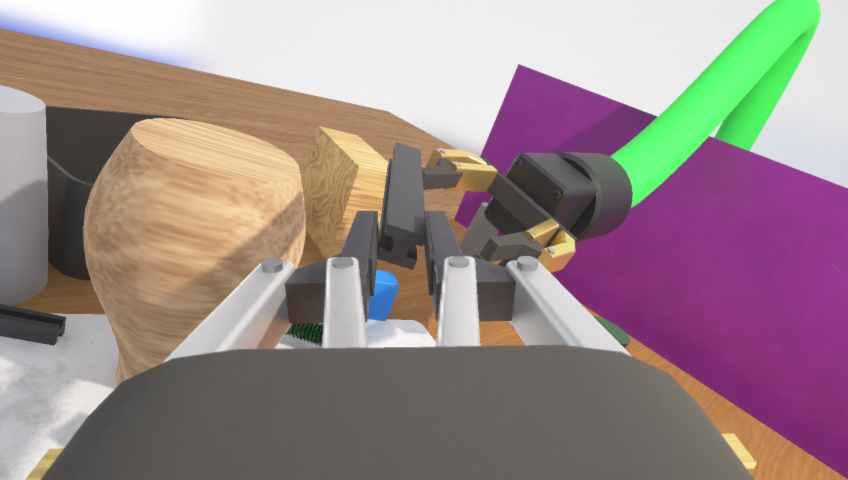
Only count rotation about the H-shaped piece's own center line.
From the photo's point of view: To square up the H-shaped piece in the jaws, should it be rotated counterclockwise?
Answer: yes
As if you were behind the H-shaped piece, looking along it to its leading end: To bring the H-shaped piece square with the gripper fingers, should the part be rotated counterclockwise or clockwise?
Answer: counterclockwise
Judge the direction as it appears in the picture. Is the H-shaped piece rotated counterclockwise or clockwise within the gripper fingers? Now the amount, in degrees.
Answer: clockwise, 19 degrees
